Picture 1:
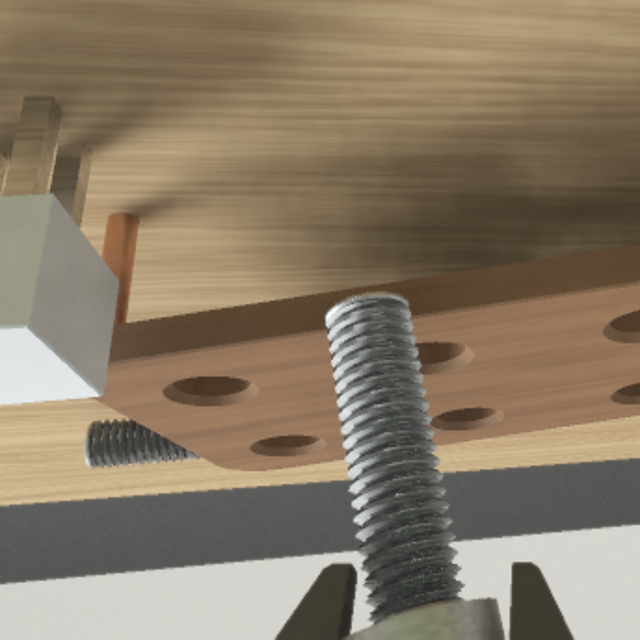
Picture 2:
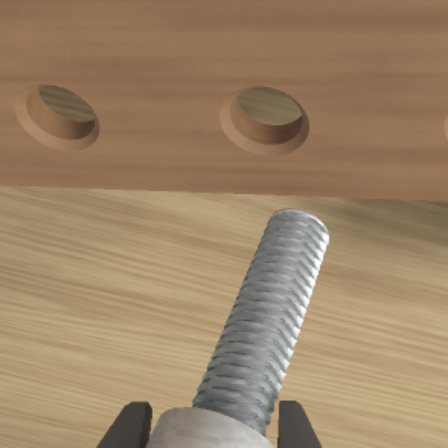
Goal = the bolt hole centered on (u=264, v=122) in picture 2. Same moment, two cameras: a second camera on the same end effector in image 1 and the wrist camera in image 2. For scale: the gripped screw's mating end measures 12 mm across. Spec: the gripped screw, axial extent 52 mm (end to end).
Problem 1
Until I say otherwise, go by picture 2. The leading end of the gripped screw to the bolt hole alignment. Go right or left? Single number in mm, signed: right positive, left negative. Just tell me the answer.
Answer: -10.1
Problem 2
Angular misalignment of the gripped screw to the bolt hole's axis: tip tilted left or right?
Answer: Right
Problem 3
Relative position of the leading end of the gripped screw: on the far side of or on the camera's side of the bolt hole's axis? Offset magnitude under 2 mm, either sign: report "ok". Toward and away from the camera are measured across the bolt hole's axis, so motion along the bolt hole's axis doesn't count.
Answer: Far side
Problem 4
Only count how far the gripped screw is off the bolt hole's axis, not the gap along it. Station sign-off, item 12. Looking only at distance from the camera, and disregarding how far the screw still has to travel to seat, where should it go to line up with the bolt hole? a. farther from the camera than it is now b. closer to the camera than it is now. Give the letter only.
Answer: b
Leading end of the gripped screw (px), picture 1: (367,309)
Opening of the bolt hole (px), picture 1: (428,359)
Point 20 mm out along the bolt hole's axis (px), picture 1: (435,481)
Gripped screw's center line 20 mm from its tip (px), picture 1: (390,447)
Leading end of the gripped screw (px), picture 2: (299,229)
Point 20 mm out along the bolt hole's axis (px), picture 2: (238,213)
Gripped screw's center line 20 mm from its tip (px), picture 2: (265,320)
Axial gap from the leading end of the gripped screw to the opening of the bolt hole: 0.9 mm
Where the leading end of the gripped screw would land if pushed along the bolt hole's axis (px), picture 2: (299,225)
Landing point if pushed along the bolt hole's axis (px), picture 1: (367,303)
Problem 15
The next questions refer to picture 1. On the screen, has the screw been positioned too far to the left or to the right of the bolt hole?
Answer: It has been positioned too far to the left.
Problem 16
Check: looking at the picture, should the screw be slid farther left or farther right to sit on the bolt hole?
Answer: Farther right
